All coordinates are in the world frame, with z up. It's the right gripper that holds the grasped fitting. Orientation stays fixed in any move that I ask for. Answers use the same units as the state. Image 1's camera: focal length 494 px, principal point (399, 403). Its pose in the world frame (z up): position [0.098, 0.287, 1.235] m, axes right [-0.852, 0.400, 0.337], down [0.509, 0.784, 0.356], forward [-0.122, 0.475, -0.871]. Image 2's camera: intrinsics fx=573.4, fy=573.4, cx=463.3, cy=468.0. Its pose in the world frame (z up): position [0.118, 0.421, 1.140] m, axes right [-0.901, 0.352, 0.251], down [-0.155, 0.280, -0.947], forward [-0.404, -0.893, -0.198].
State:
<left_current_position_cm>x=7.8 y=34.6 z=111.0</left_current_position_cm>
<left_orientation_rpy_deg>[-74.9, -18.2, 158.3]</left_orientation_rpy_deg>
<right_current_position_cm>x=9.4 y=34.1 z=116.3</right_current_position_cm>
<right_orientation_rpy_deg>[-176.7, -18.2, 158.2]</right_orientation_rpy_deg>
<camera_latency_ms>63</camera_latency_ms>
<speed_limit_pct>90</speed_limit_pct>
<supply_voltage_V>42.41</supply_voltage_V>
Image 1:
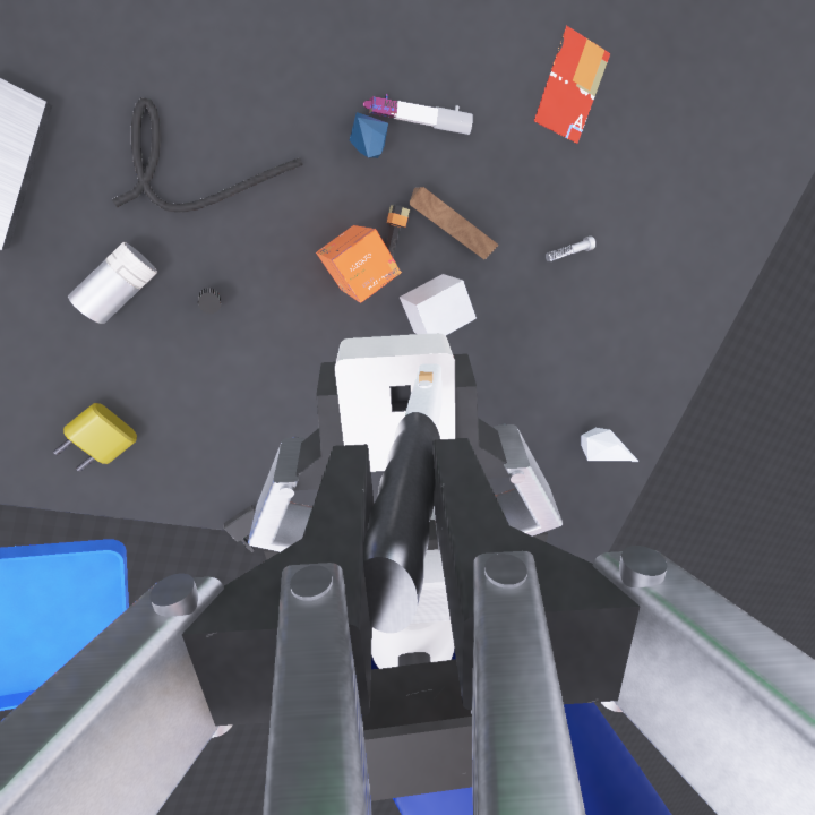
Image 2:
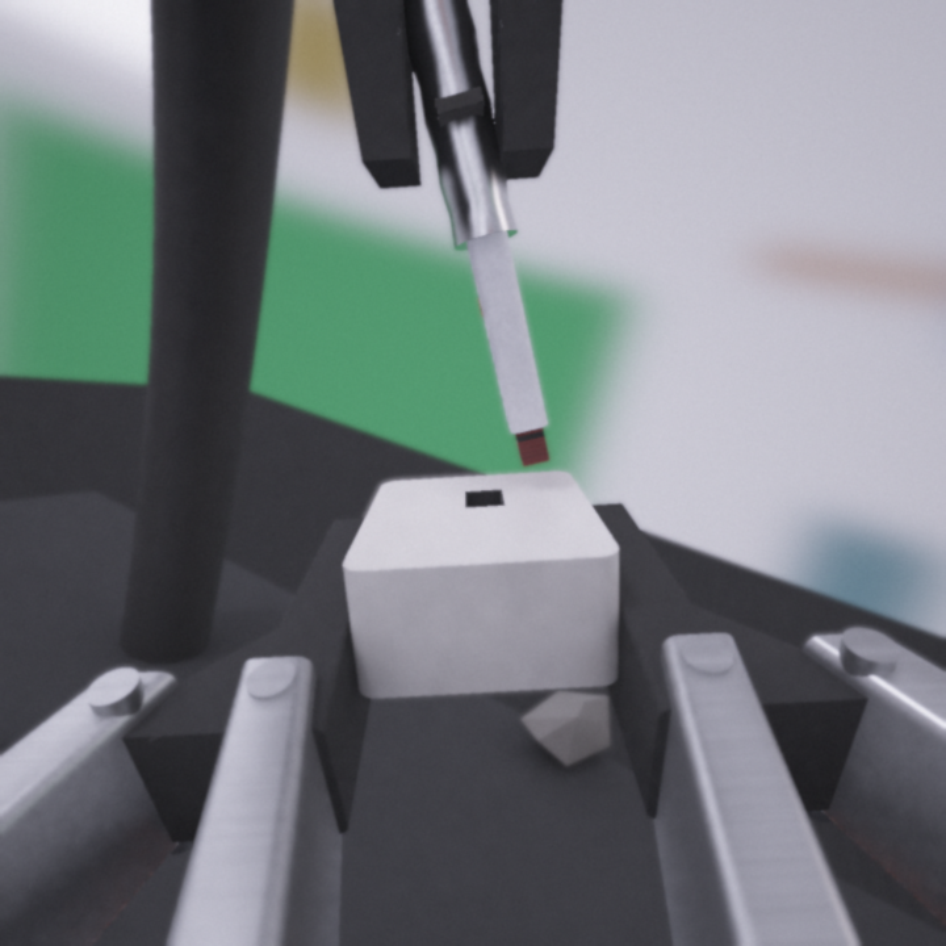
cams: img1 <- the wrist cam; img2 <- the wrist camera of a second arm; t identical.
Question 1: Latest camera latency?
63 ms

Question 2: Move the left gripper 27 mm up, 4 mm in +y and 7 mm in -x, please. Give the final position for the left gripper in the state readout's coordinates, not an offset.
x=7.1 y=35.0 z=113.7
